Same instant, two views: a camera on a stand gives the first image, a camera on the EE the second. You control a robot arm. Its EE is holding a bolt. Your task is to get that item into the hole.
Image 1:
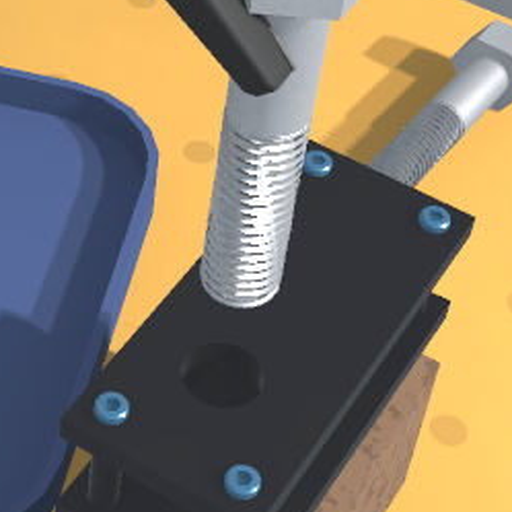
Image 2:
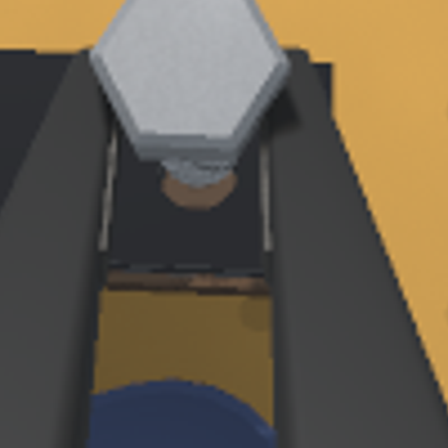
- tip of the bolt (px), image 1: (239,279)
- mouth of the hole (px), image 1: (222,374)
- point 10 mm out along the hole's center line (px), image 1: (229,333)
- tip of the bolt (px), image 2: (199,147)
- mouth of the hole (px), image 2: (197,169)
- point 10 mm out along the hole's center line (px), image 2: (196,161)
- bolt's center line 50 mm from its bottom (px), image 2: (192,89)
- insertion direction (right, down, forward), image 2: [0.00, 0.28, 0.96]
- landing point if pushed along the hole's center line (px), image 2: (201,166)
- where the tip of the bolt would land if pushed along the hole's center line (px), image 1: (223,378)

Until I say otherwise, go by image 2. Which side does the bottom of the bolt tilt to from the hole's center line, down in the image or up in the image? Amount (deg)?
0°

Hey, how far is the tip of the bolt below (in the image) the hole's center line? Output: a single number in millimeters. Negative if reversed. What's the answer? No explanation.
0

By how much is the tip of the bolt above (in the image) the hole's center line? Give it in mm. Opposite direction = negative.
0

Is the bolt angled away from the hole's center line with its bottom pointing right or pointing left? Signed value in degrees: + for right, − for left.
0
